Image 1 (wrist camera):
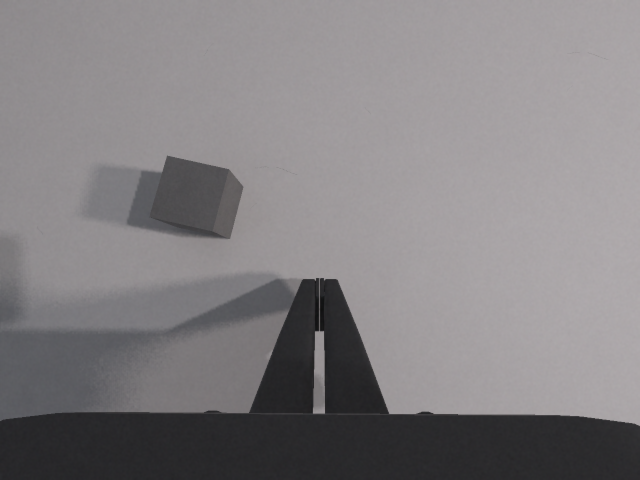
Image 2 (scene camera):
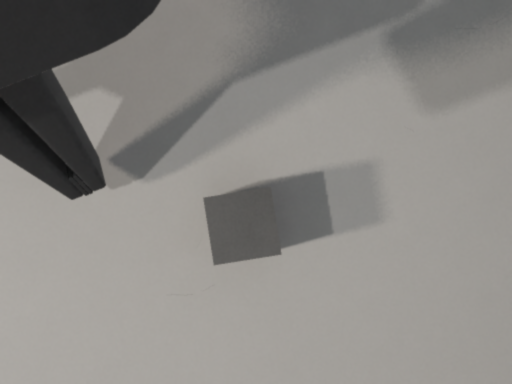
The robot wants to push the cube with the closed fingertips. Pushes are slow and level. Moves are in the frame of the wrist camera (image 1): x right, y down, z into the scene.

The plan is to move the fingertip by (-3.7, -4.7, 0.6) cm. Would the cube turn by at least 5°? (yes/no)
yes
